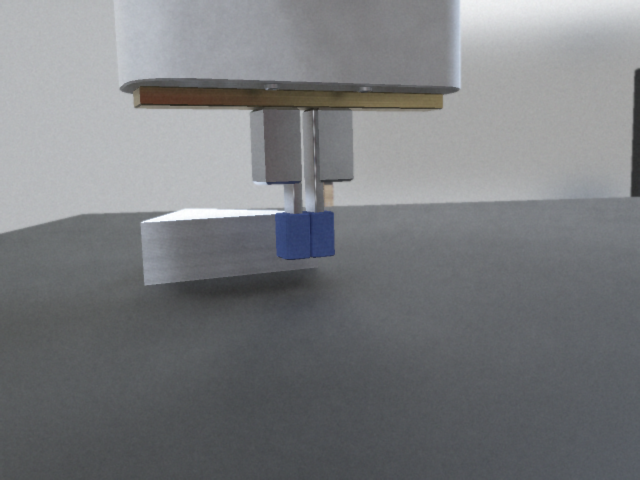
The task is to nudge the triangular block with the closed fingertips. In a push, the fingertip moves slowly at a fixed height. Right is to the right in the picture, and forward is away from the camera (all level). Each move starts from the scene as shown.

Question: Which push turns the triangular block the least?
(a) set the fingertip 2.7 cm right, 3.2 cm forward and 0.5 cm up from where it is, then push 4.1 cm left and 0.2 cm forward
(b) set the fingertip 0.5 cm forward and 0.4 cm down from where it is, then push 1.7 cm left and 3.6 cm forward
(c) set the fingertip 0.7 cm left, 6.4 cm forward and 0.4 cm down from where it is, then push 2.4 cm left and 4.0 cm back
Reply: (a)

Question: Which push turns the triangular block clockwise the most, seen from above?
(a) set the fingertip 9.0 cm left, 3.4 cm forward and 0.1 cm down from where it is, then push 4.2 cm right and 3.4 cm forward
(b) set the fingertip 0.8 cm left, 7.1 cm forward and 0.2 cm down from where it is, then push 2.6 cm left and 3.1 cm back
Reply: (a)

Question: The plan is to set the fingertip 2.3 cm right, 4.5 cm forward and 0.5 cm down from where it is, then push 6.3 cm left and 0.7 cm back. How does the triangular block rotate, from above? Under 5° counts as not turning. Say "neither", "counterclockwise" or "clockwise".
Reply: clockwise
